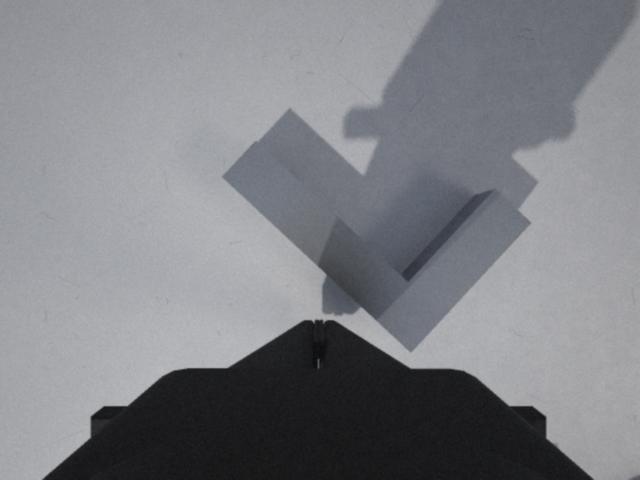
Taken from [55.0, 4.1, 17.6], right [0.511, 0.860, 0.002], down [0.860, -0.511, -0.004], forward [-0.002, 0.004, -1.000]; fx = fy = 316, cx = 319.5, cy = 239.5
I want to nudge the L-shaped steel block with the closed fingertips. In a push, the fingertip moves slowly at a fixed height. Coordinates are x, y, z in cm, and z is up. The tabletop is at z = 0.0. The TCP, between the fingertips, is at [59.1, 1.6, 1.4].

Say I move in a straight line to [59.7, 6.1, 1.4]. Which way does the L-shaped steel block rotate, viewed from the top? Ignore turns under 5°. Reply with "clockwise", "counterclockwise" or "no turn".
counterclockwise

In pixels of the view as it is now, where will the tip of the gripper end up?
[401, 300]
